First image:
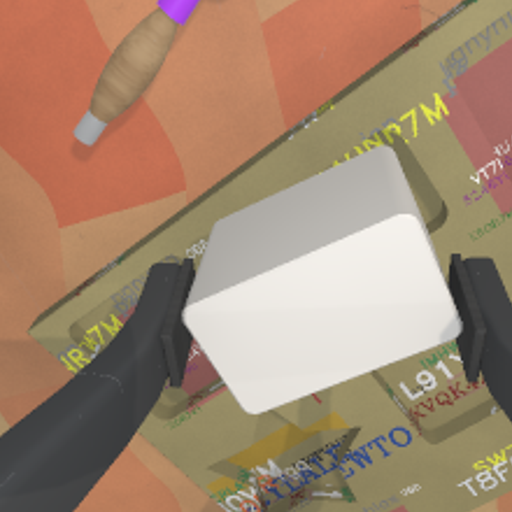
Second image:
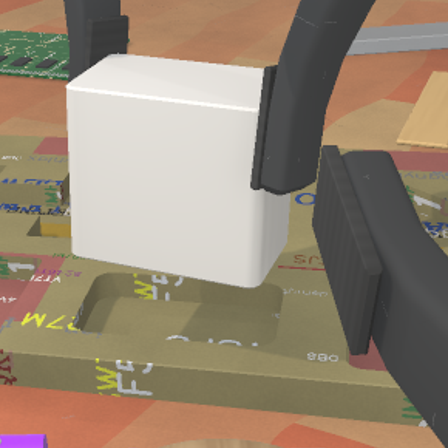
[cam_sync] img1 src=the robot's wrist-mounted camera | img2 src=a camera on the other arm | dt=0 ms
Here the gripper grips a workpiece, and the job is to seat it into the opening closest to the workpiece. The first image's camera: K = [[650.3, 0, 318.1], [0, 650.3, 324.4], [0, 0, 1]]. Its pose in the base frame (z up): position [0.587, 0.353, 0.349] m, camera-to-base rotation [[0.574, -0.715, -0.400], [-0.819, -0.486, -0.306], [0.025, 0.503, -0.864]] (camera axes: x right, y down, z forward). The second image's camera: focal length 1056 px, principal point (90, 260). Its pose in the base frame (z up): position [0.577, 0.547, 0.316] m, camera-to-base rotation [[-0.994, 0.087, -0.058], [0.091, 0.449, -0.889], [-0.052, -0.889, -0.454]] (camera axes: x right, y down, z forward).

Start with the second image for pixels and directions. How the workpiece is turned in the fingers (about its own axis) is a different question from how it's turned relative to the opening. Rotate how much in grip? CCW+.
-24.3°
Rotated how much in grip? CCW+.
+24.3°
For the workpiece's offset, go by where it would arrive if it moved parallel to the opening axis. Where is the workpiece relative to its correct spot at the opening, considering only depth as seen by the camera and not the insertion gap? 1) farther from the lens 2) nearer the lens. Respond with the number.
2
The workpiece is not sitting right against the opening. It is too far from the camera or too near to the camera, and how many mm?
Too near to the camera, by 10 mm.
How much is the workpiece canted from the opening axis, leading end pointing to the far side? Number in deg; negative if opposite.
0.3
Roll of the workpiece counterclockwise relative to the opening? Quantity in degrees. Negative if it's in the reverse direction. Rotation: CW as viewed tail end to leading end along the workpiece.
-10.1
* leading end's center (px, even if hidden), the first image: (321, 234)
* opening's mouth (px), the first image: (344, 225)
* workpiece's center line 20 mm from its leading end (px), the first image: (322, 269)
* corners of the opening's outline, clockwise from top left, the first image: (234, 232), (392, 121), (454, 218), (304, 315)
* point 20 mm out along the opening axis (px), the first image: (349, 254)
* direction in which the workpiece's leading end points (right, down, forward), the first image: [0.00, -0.52, 0.86]
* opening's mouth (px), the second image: (179, 306)
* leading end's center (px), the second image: (179, 248)
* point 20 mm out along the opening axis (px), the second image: (178, 239)
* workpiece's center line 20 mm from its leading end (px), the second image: (181, 173)
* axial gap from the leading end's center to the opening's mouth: 22 mm
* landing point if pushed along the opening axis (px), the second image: (181, 325)
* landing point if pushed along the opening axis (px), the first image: (319, 203)
